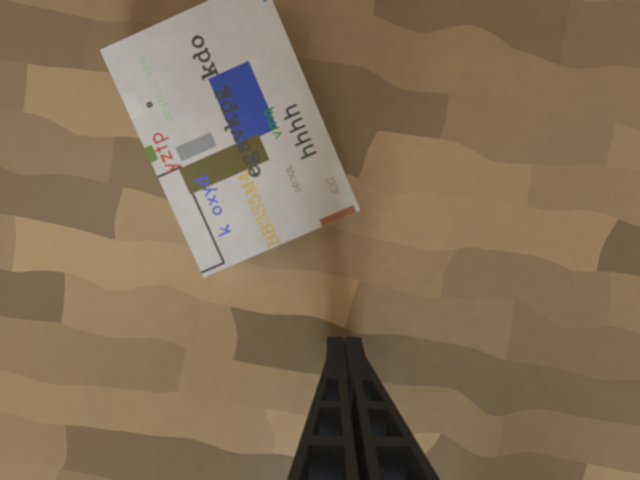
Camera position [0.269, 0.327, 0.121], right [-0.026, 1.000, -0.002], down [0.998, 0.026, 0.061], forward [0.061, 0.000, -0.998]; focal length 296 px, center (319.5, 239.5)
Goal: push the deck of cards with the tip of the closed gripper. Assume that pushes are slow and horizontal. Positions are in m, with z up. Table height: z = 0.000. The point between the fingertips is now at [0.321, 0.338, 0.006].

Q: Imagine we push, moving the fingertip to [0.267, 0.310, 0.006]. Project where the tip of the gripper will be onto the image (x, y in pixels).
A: [275, 215]

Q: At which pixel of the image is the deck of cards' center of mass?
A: [238, 138]

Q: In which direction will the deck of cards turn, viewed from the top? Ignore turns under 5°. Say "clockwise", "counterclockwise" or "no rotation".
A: no rotation

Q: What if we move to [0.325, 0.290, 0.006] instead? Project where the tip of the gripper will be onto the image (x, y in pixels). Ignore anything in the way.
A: [223, 360]
